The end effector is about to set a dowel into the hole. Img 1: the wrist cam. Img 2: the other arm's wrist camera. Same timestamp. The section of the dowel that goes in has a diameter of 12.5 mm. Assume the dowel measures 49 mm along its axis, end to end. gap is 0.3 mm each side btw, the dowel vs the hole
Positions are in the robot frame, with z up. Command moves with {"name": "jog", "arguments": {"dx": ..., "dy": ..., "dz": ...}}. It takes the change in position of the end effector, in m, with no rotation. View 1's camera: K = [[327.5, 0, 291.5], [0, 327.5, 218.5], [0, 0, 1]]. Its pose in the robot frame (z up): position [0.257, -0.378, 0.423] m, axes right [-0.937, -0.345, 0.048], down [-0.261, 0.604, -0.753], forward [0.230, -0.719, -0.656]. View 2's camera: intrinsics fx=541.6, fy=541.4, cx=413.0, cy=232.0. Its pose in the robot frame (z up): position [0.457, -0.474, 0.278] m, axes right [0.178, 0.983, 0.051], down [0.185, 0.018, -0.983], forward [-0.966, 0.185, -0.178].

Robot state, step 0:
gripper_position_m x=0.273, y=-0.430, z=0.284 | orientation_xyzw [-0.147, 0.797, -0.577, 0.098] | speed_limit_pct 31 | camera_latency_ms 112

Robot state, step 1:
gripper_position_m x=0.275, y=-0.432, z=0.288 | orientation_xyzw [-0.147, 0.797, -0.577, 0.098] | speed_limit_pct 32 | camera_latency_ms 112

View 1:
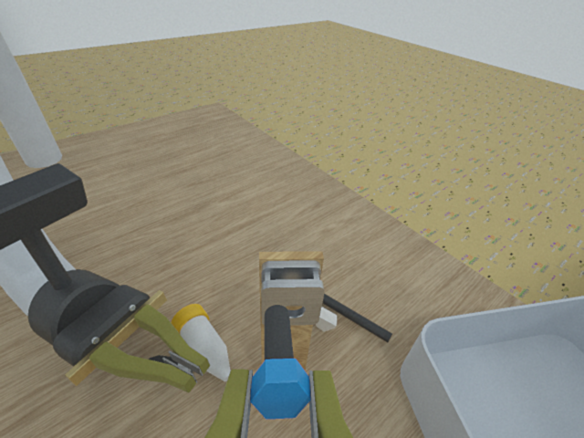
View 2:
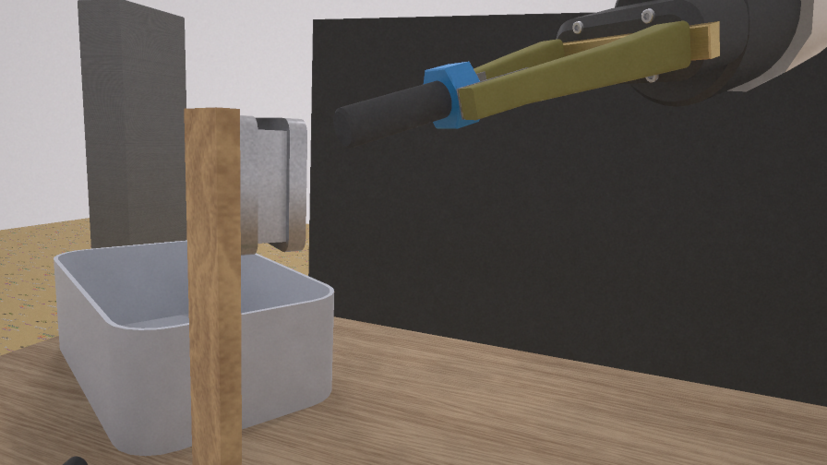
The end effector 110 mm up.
{"name": "jog", "arguments": {"dx": 0.000, "dy": 0.000, "dz": 0.110}}

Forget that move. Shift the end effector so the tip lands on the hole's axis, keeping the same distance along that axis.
{"name": "jog", "arguments": {"dx": -0.010, "dy": -0.004, "dz": -0.021}}

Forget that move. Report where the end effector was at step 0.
x=0.273, y=-0.430, z=0.284
